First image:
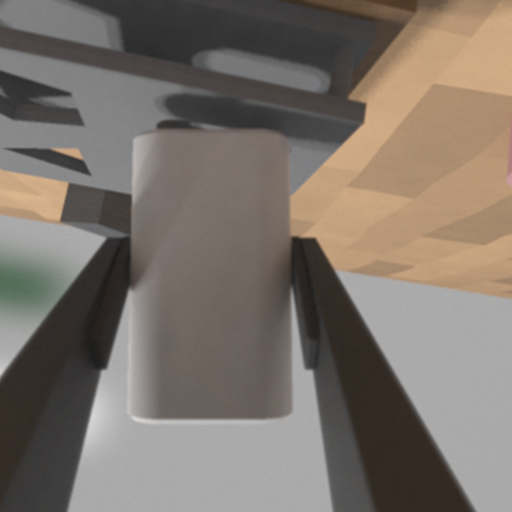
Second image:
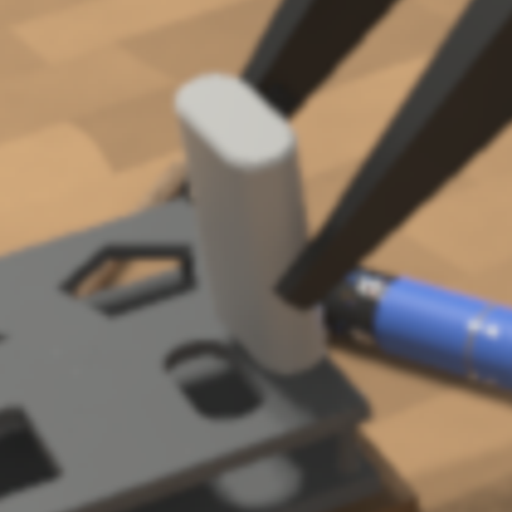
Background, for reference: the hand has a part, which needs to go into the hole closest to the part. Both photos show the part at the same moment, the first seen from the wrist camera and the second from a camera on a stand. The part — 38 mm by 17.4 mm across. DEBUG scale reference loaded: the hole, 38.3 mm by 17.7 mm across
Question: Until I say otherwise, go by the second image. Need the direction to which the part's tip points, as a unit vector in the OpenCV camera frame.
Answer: [0.07, 0.72, 0.69]
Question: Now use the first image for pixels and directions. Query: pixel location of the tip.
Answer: [211, 137]
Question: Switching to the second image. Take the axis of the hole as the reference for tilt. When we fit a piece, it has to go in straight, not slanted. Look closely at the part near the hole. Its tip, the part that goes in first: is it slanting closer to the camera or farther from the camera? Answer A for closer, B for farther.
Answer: B
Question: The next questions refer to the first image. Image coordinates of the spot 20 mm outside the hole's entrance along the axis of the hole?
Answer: [211, 209]
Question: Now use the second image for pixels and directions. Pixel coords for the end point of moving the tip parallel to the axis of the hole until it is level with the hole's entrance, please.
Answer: [271, 349]
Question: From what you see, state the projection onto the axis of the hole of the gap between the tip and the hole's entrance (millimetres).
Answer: 6.3
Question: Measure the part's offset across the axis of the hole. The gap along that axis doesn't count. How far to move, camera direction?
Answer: 8.9 mm toward the camera.
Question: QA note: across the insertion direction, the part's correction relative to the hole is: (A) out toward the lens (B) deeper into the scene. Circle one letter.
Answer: A
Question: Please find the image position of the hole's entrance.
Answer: [213, 379]
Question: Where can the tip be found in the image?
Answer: [268, 328]
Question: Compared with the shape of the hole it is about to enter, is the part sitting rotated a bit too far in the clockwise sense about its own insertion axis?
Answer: No
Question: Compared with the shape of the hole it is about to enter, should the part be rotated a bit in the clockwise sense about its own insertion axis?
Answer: Yes
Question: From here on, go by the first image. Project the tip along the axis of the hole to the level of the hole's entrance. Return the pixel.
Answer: [216, 113]
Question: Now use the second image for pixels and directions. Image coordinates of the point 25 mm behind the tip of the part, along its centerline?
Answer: [256, 251]
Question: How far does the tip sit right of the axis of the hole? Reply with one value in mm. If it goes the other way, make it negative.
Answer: 15.2
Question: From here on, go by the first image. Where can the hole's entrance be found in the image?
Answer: [224, 139]
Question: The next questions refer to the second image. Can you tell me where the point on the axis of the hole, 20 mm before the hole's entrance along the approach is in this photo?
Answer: [201, 309]
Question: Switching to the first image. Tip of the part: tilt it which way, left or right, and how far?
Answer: 10° to the right
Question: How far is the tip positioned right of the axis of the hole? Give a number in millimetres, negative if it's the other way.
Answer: -3.3
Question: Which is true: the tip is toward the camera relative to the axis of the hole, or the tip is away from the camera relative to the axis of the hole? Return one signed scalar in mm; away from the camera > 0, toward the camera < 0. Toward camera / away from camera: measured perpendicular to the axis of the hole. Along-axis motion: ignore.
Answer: -17.3
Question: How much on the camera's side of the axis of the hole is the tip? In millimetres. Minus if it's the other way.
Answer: 17.3
